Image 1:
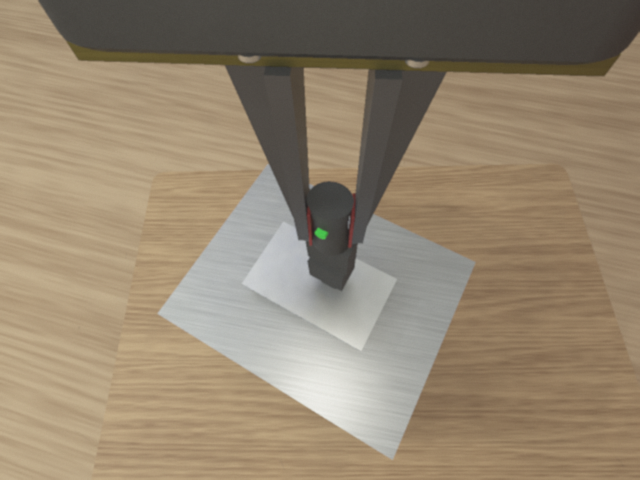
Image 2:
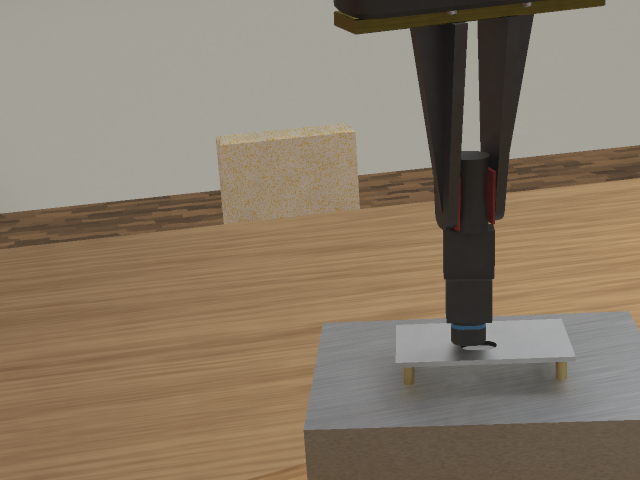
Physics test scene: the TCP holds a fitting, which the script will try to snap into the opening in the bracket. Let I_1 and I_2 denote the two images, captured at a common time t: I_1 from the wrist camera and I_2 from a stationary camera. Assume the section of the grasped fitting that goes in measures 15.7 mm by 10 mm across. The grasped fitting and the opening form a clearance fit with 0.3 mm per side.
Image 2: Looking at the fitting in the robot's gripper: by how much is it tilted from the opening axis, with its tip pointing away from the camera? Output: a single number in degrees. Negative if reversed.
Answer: 1

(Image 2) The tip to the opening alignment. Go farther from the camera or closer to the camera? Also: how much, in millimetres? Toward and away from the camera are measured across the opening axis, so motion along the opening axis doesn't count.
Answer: 2 mm closer

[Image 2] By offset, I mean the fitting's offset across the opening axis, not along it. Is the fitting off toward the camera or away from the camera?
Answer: away from the camera

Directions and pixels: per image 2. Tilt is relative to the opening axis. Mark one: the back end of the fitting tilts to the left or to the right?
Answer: right

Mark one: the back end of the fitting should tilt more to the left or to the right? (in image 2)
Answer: left

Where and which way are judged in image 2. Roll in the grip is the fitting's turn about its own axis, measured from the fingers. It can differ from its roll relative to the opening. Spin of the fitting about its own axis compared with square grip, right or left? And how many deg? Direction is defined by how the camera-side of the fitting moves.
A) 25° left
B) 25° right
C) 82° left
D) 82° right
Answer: A

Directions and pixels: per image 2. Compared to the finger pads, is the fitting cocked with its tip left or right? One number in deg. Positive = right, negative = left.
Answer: -1
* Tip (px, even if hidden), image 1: x=332, y=279
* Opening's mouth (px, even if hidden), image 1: x=327, y=273
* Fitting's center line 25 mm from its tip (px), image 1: x=331, y=262
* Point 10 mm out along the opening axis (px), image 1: x=327, y=267
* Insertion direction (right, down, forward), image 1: [0.02, 0.40, 0.91]
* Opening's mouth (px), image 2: x=478, y=345
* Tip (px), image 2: x=468, y=341
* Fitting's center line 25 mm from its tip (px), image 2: x=468, y=290
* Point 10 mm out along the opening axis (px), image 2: x=478, y=324
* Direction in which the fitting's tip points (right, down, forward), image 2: [0.04, 0.95, 0.31]
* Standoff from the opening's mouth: 1 mm
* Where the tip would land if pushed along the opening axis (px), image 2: x=468, y=344
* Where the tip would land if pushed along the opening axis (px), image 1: x=332, y=279

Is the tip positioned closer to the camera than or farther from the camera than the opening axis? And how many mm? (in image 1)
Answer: 4 mm closer

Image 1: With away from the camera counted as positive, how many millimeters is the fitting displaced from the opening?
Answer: -4 mm

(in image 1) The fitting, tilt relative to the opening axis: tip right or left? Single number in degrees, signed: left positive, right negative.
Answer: -1
